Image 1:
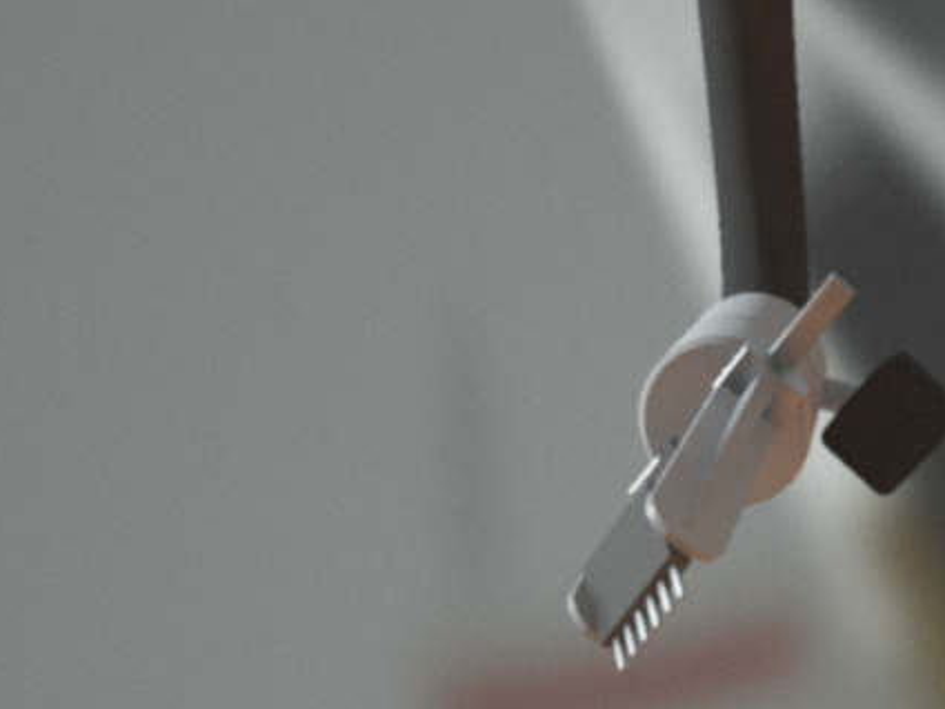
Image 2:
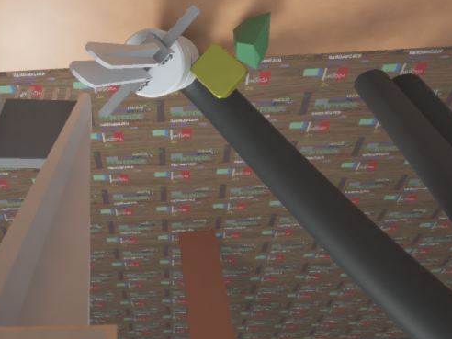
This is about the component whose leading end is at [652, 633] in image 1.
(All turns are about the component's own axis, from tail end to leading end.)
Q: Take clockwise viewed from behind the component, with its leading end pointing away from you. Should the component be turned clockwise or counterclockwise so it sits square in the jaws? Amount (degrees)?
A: 3.3° counterclockwise
